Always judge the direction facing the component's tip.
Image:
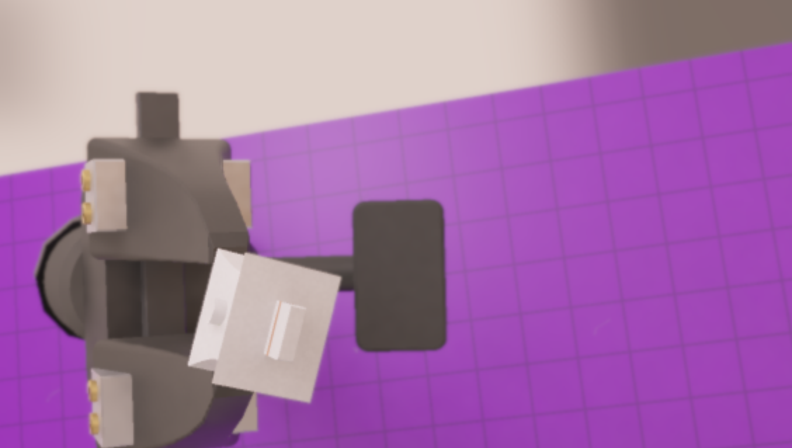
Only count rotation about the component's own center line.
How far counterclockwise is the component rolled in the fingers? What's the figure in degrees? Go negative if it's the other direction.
-16
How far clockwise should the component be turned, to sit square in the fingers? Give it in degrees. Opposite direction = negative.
-16
